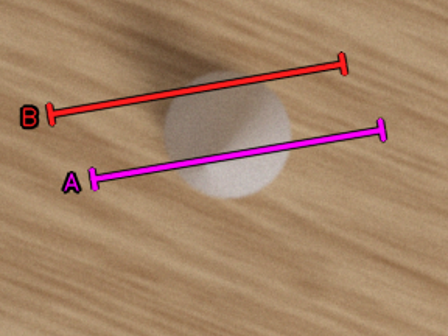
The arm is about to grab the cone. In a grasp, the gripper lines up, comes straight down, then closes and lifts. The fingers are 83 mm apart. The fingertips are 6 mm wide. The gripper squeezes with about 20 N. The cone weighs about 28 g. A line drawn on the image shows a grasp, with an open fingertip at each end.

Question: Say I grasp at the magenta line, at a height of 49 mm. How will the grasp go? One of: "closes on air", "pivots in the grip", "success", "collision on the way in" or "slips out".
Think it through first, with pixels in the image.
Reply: Open fingertips: (93, 179) and (381, 130)
Way in: clear.
The fingers overlap it by 17 mm from their tips.
Width at the pads: 11 mm
Once gripped, the pads press on it about 15° from head-on.
Weight: about 28 g
Center of mass: (223, 142), 1 mm horizontally from the middle of where it's gripped
The pads can hold that.
Answer: success
